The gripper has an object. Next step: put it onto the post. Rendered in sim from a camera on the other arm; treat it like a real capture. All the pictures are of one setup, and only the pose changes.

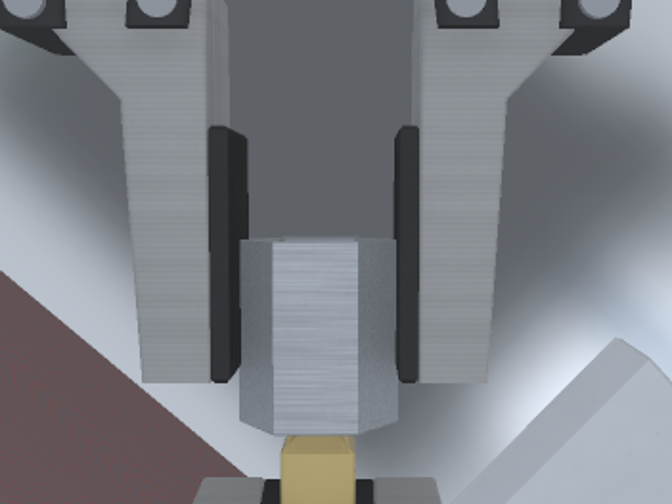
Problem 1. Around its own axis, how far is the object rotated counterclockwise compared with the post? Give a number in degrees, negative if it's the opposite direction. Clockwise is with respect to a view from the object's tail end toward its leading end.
0.0

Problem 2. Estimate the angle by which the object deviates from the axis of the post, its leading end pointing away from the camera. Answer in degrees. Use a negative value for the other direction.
0.0

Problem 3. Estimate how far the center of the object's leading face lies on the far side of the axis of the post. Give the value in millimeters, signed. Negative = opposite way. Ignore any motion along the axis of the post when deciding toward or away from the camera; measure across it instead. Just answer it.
0.0

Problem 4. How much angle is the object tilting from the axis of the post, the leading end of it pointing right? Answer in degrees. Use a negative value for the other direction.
0.0

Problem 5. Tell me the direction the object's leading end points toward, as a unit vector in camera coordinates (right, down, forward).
[0.00, 1.00, 0.09]

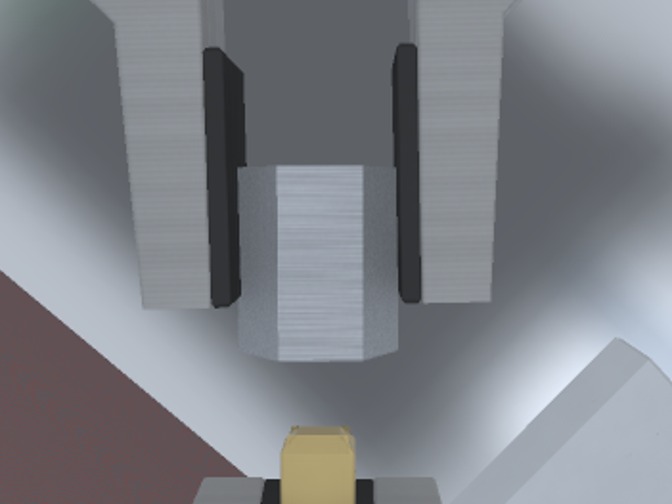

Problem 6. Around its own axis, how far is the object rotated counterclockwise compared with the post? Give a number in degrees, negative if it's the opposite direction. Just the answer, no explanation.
3.9

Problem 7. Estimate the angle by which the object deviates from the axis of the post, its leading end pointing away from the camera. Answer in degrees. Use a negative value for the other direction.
0.0

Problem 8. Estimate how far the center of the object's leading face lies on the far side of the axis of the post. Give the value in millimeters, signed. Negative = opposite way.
0.2

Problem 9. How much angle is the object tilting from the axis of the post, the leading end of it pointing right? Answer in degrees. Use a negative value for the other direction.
0.0

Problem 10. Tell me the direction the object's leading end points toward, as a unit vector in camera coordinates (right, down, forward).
[0.00, 1.00, 0.09]

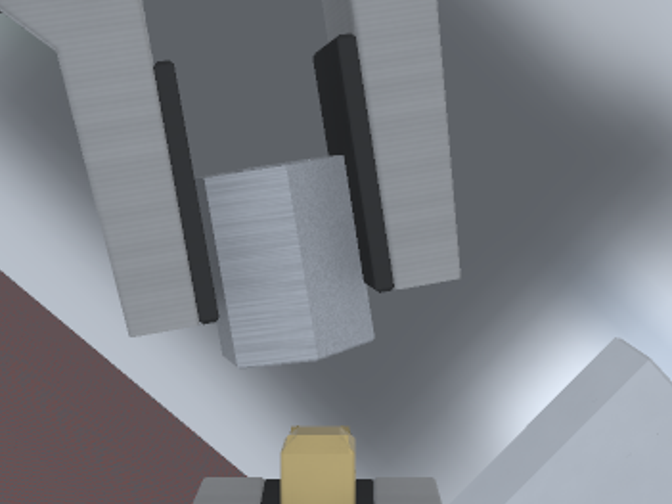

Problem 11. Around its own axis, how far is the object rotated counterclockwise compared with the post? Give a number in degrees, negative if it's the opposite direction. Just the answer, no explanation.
-12.9

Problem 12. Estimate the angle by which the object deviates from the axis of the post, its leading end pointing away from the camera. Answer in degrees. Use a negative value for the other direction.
2.9

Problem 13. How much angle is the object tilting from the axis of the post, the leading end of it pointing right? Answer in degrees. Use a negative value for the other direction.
9.1

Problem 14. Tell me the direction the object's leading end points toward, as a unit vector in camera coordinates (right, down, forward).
[0.15, 0.98, 0.15]

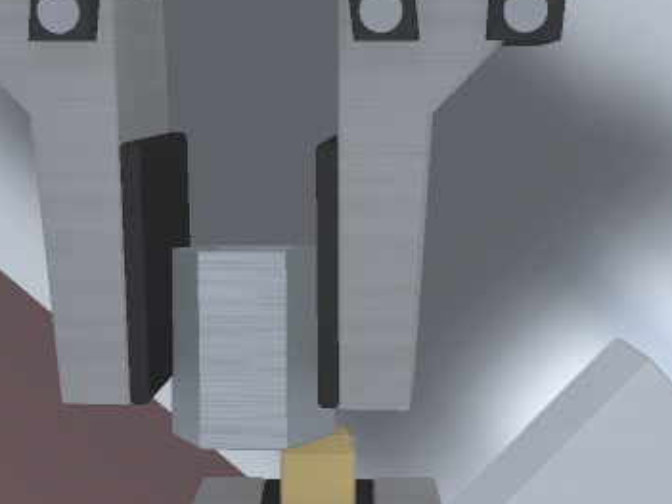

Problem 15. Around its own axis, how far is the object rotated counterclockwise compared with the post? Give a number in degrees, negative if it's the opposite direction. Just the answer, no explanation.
-1.6

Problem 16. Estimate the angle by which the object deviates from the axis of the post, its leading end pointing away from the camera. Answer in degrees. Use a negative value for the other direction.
0.0

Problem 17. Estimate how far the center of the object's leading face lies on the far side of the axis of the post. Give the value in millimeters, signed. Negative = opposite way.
-2.8

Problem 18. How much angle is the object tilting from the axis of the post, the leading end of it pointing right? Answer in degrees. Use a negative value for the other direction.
0.0

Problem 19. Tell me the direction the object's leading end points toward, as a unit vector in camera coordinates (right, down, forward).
[0.00, 1.00, 0.09]

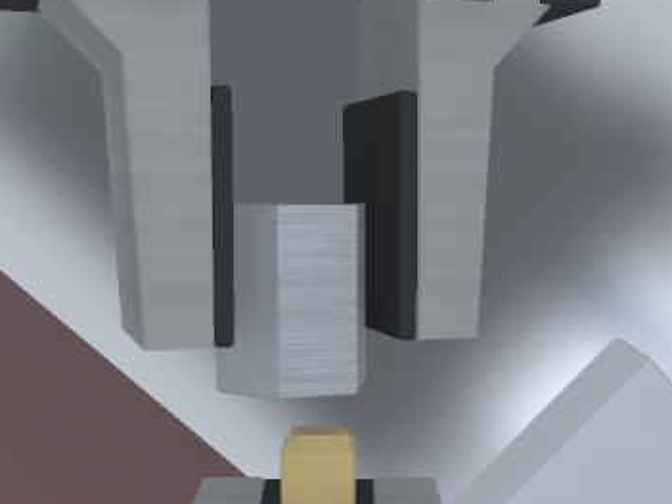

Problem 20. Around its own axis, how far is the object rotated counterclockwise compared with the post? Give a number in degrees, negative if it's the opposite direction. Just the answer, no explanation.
23.9

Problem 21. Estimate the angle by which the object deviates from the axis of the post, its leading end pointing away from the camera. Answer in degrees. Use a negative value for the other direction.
0.0

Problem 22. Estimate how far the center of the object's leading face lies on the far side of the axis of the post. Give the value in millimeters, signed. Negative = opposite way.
1.5

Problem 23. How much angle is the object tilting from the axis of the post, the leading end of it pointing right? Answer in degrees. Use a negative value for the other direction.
0.0

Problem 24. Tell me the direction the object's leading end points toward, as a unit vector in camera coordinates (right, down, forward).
[0.00, 1.00, 0.09]

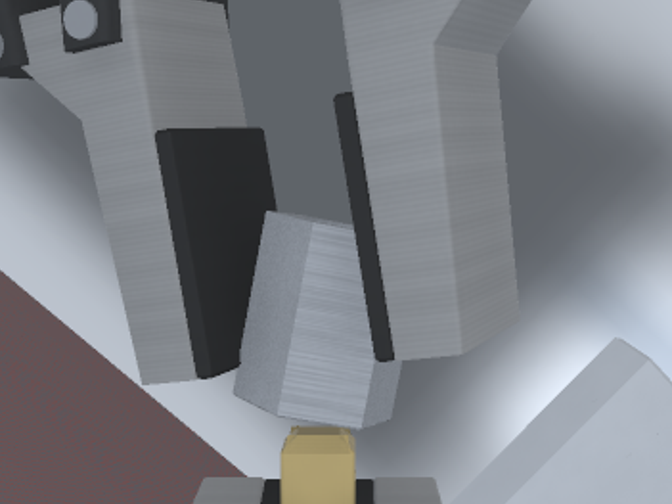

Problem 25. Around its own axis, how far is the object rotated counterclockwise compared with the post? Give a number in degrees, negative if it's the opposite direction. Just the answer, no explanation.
7.9

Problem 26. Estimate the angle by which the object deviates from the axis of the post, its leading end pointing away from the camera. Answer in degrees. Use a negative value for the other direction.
0.8

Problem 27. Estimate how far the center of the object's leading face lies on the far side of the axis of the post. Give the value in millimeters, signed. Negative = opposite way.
-2.1

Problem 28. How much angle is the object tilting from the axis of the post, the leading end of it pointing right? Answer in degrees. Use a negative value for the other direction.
-10.9

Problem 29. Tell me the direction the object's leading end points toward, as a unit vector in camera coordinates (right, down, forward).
[-0.19, 0.98, 0.10]

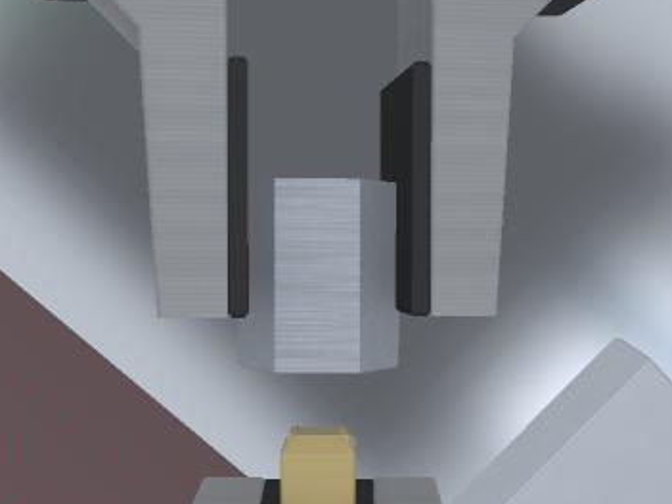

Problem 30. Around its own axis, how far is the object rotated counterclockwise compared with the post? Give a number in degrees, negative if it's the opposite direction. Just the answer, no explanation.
1.0

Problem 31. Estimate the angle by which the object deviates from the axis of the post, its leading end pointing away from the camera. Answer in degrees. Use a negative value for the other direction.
-2.7

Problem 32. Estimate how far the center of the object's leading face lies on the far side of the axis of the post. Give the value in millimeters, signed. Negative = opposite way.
0.0

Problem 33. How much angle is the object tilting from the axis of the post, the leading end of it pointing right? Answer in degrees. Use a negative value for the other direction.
-0.2

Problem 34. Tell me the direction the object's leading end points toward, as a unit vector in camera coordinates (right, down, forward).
[0.00, 1.00, 0.05]

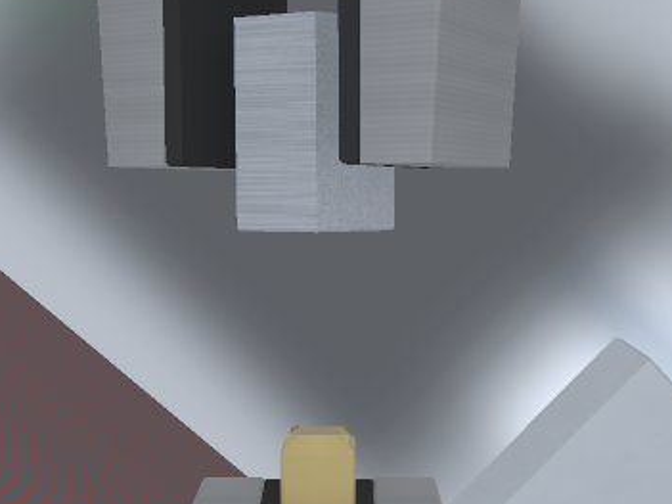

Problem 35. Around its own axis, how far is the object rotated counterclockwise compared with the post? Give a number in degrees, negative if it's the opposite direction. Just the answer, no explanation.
-26.7

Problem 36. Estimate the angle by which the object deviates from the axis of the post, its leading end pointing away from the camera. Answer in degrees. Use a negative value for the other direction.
0.6

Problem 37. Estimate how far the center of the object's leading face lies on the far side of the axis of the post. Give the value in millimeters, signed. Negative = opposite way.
-11.0

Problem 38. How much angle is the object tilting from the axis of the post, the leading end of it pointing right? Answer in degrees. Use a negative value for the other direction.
0.2

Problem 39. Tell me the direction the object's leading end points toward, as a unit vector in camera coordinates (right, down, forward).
[0.00, 0.99, 0.10]
